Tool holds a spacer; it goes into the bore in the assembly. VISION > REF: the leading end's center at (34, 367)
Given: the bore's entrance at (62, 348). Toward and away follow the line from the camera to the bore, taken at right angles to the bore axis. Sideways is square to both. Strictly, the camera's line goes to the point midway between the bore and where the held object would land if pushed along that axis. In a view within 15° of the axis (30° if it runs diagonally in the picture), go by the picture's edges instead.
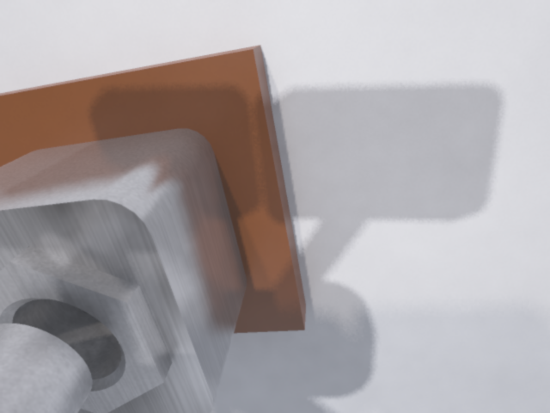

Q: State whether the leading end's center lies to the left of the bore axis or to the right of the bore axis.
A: left
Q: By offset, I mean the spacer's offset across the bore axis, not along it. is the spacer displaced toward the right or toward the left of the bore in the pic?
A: toward the left
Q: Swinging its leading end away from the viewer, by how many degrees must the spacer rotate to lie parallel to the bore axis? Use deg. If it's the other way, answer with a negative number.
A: -1
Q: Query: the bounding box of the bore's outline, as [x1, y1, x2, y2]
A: [6, 305, 117, 386]
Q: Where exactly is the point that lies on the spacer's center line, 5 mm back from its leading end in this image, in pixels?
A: (18, 387)
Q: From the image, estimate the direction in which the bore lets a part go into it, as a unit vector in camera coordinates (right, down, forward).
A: [0.11, -0.47, 0.87]
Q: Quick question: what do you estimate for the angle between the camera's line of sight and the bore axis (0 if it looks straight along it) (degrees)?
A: 58°
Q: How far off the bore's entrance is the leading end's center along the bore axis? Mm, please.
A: 6.6 mm
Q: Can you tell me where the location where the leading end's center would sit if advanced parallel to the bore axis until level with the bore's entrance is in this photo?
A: (52, 345)
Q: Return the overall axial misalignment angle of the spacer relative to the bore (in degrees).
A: 1°
